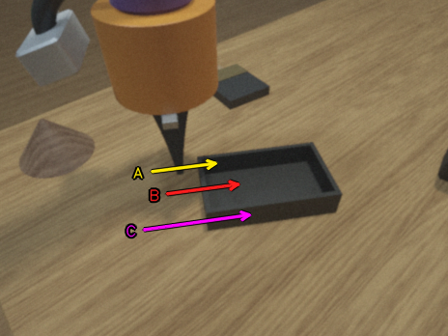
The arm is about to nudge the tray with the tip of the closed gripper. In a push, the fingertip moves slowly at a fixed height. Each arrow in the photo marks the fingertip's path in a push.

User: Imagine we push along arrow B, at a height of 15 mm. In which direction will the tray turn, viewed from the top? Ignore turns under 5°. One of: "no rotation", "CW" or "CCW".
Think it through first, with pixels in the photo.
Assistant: The push goes from [167, 193] to [237, 184].
In the photo, it goes mostly right.
The center of mass is at [263, 186]. Projected to the push's height, it's at [264, 180].
The push's line passes through the center of mass.
Pushing right, through the center of mass, slides it with almost no turn.
Answer: no rotation
